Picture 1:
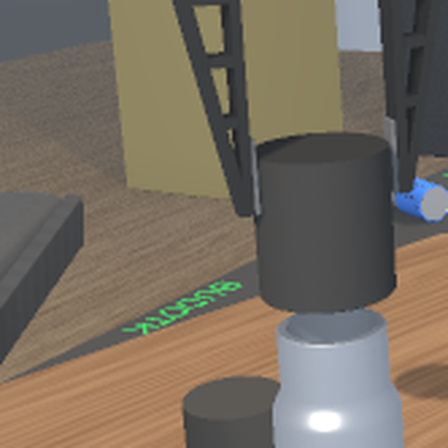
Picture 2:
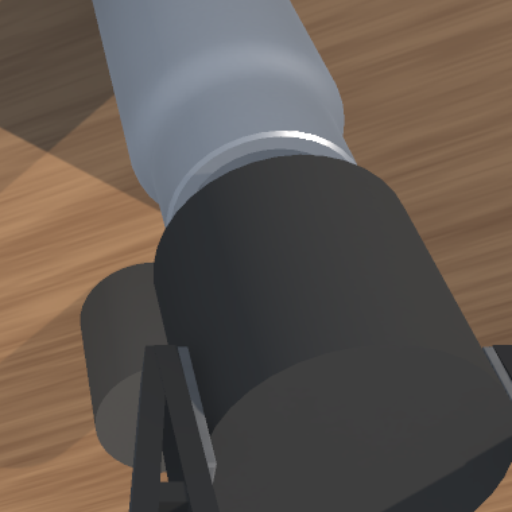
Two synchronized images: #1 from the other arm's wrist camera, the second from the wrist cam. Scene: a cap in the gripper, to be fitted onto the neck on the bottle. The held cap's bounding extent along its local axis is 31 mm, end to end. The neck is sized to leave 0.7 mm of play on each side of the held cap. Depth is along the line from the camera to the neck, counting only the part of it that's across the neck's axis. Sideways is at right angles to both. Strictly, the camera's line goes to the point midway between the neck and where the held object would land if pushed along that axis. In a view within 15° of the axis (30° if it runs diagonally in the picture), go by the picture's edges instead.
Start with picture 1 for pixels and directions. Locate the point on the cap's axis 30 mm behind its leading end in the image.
(319,151)
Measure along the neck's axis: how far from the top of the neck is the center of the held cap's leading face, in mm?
7 mm
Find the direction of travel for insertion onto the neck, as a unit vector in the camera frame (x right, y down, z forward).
[0.05, 0.97, 0.22]
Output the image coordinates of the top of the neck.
(331,324)
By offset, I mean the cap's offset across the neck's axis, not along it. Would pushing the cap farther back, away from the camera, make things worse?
Yes
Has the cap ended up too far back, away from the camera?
Yes
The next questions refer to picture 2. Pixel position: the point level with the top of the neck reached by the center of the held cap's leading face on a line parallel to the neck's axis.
(265,222)
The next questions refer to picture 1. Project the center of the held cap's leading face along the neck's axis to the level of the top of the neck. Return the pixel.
(330,323)
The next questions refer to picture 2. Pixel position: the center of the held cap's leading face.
(280,260)
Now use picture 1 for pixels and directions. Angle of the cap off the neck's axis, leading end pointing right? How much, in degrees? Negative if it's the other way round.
0.0
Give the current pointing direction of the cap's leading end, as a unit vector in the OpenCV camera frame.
[0.05, 0.97, 0.22]
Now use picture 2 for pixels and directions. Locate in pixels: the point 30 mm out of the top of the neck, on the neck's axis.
(334,394)
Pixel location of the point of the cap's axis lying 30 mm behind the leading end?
(354,455)
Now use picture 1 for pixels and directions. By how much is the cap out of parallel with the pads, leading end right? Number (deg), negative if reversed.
0.0
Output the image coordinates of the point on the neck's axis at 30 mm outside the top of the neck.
(322,187)
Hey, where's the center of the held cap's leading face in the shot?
(328,290)
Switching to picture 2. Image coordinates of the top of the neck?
(266,218)
